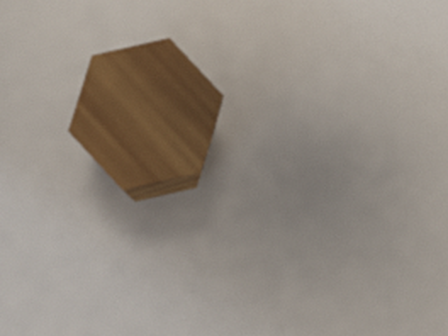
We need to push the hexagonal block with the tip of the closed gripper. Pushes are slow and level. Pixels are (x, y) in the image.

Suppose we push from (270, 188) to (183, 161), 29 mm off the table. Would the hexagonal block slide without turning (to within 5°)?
No
